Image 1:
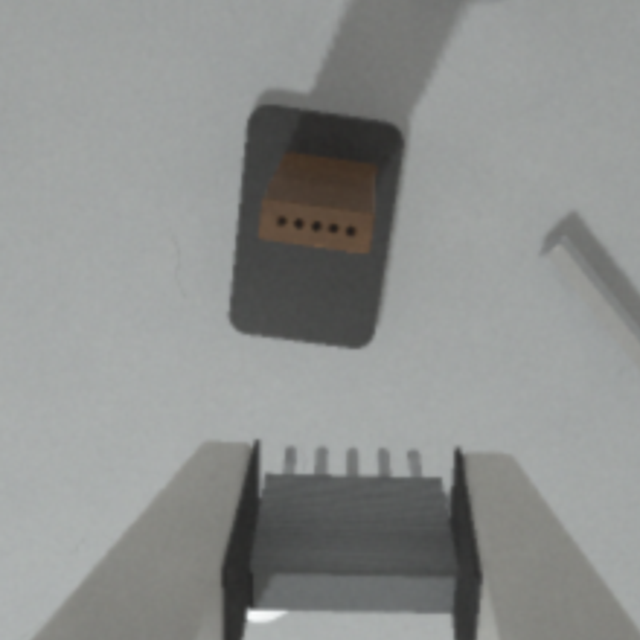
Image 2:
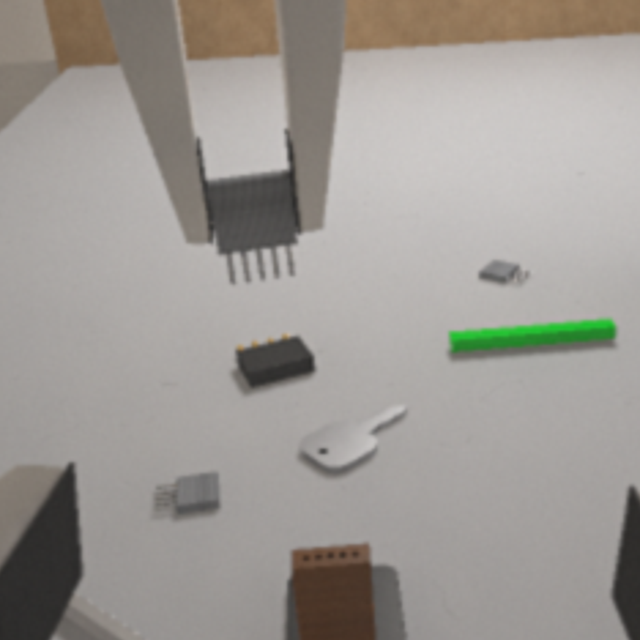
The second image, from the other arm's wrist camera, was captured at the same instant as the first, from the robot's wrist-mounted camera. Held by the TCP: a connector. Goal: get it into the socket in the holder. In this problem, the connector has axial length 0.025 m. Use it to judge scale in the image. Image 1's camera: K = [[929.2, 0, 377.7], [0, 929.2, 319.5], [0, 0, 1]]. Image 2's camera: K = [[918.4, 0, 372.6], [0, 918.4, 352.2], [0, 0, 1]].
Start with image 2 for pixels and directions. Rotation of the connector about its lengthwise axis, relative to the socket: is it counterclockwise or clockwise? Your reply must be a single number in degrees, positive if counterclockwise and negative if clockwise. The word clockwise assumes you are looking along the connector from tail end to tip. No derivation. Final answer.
6
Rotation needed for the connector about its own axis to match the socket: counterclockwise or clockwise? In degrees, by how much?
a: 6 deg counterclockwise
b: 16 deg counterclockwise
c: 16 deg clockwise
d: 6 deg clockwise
d
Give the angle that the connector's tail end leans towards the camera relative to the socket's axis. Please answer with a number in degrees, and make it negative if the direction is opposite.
0
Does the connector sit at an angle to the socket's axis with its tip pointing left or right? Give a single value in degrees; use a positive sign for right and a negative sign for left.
2
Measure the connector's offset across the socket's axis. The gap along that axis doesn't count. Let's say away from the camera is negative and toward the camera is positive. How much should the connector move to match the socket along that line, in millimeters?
+2.0 mm
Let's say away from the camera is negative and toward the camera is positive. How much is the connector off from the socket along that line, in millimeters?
-2.0 mm
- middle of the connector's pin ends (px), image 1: [352, 452]
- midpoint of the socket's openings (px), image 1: [316, 226]
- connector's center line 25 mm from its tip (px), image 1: [353, 591]
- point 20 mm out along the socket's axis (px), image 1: [309, 255]
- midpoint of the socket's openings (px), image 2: [330, 555]
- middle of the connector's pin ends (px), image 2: [263, 279]
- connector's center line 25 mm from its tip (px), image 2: [247, 179]
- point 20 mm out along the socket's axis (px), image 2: [325, 500]
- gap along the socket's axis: 86.9 mm
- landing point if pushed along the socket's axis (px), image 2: [295, 555]
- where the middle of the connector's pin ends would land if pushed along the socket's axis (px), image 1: [364, 239]
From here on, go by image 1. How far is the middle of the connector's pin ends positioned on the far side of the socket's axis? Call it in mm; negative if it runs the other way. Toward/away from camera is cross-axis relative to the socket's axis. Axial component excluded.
1.3
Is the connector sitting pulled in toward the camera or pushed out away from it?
Pushed out away from the camera, 1.3 mm.
